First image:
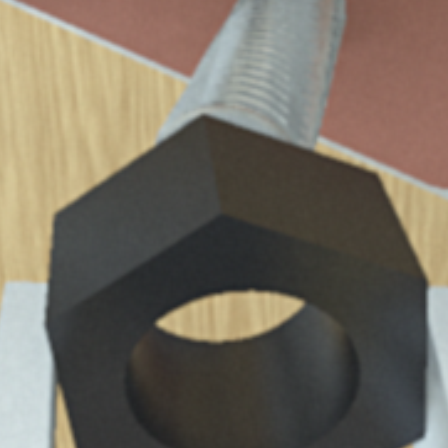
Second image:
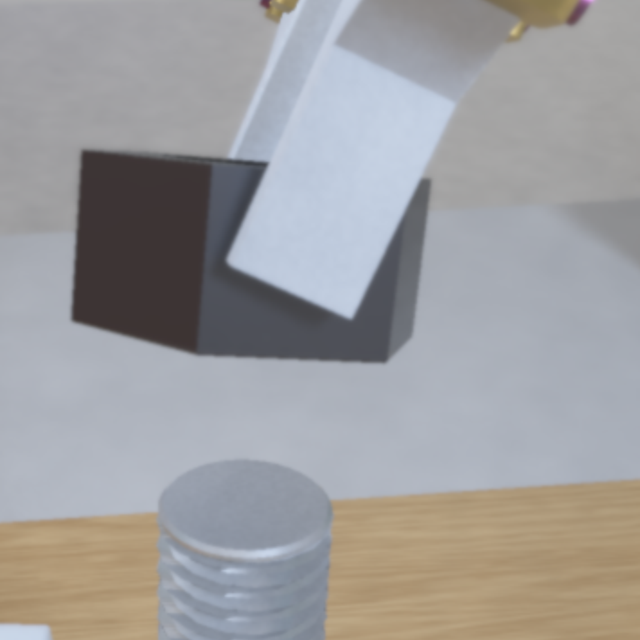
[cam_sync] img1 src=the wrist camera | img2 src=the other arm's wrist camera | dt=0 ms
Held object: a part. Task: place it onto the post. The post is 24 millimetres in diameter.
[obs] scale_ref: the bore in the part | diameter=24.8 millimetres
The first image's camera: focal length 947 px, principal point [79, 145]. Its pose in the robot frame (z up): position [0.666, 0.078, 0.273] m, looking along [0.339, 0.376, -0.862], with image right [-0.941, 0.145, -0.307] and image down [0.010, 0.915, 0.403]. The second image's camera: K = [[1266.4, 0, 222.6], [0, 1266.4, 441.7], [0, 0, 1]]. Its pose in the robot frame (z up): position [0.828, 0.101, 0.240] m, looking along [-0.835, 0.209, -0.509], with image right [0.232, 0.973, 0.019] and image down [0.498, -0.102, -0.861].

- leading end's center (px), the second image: [247, 330]
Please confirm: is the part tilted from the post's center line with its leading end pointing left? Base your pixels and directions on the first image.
yes
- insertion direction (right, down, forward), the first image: [0.31, -0.40, 0.86]
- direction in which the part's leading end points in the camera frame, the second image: [-0.09, 0.97, 0.24]
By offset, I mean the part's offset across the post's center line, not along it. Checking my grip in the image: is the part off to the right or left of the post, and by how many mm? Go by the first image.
Right, 3.7 mm
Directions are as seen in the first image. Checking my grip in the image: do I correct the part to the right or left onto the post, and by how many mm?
Left, 3.7 mm
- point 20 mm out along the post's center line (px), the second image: [249, 367]
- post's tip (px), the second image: [245, 502]
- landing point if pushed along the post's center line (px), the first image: [249, 184]
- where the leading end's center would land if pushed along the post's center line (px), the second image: [242, 487]
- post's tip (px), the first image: [223, 180]
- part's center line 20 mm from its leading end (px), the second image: [262, 167]
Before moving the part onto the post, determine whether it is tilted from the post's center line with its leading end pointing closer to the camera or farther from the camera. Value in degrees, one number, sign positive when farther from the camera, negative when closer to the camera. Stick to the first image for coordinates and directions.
-1
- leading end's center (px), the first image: [221, 265]
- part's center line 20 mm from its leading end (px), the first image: [241, 380]
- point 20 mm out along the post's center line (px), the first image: [196, 248]
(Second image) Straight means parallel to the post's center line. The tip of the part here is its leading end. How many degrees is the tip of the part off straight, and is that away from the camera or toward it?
17°, toward the camera
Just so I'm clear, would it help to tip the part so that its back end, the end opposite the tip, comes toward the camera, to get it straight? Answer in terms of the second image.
Yes
